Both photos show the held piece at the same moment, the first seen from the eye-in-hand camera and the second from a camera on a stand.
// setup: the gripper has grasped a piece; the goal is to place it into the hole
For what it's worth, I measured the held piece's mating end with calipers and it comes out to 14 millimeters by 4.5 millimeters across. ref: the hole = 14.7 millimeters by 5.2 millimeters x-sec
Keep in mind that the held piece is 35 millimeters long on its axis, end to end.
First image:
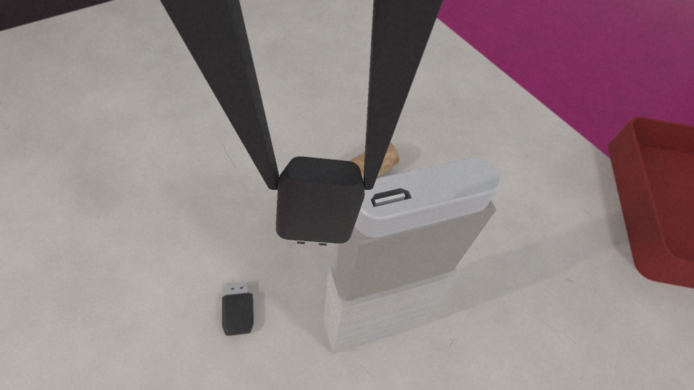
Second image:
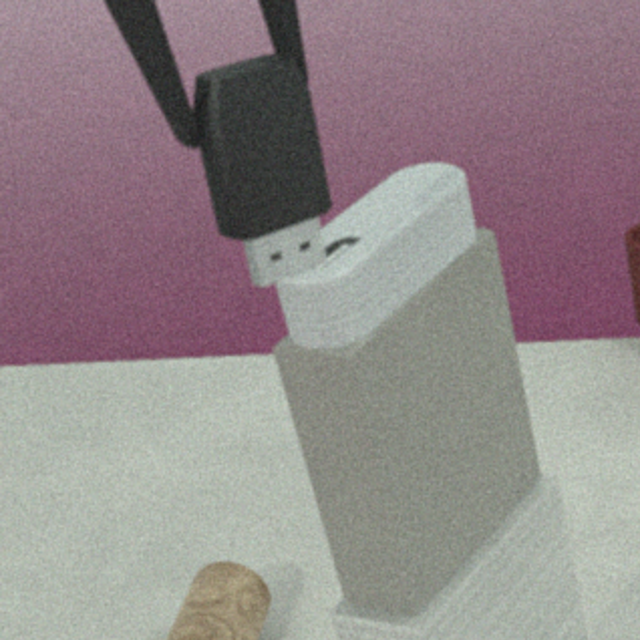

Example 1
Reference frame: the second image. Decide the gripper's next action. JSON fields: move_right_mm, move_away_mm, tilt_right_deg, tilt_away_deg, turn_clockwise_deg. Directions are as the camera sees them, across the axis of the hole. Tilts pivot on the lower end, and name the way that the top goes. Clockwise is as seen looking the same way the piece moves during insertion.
{"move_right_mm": 8.6, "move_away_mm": 36.8, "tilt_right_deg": -3, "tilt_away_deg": -4, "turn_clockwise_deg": -18}
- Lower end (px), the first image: (310, 243)
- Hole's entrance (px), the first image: (390, 196)
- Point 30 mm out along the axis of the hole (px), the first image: (406, 141)
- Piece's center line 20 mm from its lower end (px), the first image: (318, 206)
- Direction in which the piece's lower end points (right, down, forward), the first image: [-0.16, 0.57, 0.81]
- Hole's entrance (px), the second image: (331, 252)
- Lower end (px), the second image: (287, 273)
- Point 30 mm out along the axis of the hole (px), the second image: (292, 99)
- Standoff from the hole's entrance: 13 mm
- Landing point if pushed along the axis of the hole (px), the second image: (306, 341)
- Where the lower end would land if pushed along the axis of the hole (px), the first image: (310, 262)
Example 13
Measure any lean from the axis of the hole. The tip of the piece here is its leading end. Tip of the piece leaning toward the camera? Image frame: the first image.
Yes
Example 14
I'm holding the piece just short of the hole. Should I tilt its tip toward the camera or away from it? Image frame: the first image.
Away from the camera.
